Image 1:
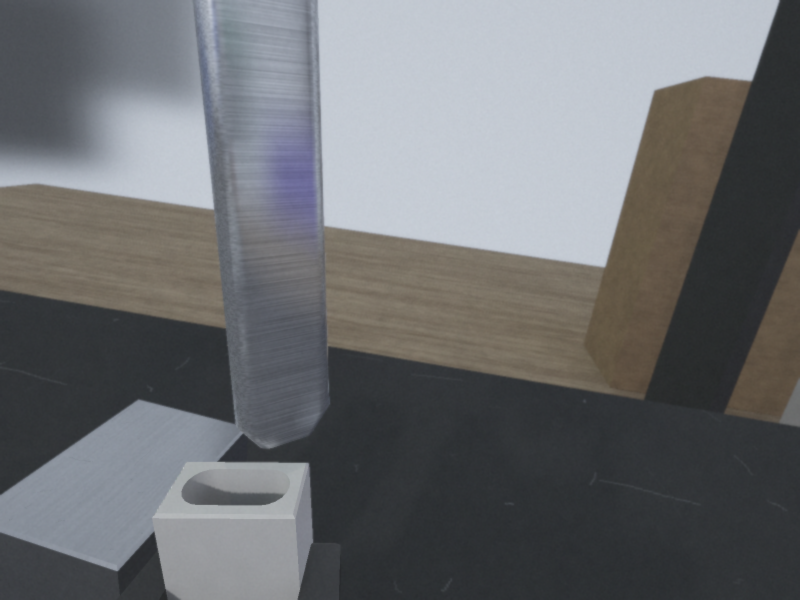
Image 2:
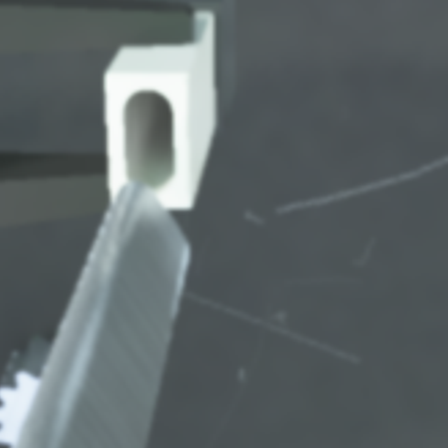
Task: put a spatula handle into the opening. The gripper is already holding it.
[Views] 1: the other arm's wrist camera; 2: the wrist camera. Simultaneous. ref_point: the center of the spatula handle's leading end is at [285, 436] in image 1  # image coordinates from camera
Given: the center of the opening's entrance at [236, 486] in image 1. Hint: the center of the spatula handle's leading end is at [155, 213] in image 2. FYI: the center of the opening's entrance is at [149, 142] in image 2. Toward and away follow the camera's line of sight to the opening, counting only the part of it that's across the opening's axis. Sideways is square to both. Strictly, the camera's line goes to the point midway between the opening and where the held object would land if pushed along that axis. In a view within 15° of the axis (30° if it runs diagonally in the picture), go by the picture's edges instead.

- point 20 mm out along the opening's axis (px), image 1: [222, 364]
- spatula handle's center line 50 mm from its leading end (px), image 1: [261, 52]
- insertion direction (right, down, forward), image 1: [-0.02, 0.95, 0.32]
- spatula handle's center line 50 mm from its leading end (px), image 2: [91, 420]
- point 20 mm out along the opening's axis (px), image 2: [125, 197]
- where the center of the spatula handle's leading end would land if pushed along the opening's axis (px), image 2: [163, 191]
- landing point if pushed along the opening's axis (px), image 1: [288, 478]
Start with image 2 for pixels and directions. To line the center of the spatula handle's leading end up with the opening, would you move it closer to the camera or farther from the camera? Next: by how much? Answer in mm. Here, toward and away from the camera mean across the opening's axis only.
closer, 6.1 mm
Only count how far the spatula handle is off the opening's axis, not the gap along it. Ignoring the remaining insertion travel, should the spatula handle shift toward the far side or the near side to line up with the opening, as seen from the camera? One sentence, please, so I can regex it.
It should shift toward the near side.
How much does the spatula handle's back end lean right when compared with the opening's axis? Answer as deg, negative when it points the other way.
1
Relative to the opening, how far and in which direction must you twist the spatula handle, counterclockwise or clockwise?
Twist it 31° clockwise.
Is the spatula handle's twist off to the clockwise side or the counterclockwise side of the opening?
counterclockwise
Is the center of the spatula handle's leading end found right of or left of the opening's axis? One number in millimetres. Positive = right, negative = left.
4.2
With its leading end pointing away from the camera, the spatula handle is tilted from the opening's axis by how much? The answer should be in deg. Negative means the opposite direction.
0
